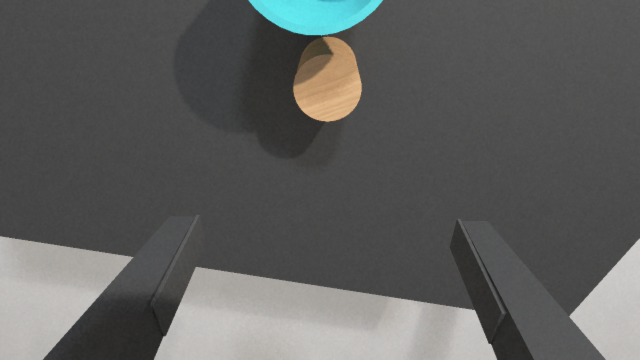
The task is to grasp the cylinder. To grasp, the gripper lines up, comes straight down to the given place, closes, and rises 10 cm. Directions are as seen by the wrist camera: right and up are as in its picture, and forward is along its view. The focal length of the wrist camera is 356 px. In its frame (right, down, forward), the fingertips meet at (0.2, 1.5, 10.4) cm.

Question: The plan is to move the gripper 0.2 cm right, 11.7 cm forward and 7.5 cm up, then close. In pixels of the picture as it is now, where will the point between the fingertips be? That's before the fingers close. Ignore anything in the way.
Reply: (327, 82)

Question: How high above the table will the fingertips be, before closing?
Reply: 2.3 cm

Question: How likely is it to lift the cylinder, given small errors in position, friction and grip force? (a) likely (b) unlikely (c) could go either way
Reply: a
